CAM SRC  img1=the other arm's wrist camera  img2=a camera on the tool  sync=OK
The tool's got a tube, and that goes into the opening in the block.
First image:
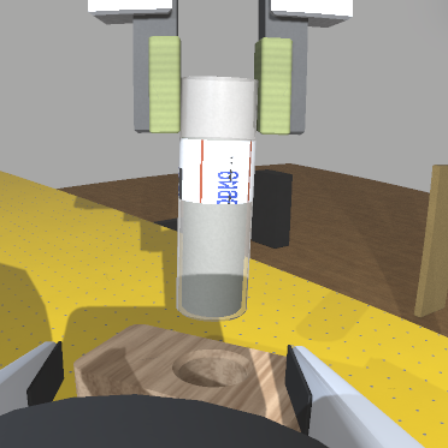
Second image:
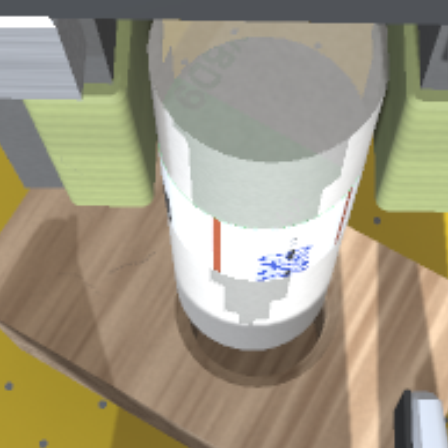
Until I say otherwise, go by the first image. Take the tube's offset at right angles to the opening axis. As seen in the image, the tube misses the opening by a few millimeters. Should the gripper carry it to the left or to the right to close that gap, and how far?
To the right, 0.7 mm

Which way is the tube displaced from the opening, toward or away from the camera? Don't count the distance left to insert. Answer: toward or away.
toward

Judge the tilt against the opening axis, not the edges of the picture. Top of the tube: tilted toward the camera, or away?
Away

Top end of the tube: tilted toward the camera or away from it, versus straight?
Away

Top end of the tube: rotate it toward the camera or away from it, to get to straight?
Toward
